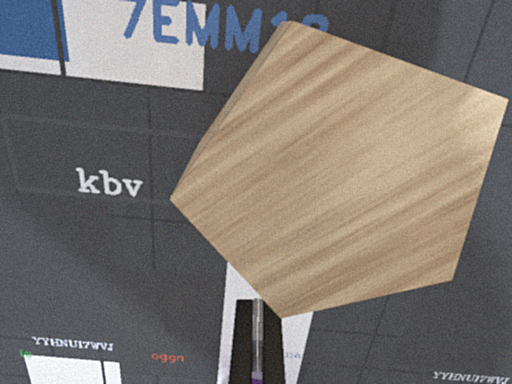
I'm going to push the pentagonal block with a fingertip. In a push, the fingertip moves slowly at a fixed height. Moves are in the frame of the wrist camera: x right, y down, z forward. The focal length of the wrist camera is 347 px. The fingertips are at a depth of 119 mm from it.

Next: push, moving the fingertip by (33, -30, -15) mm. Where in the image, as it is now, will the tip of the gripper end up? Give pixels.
(369, 232)

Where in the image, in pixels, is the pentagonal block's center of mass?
(323, 166)

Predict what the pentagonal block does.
It slides, and turns counterclockwise by about 25° (seen from above).
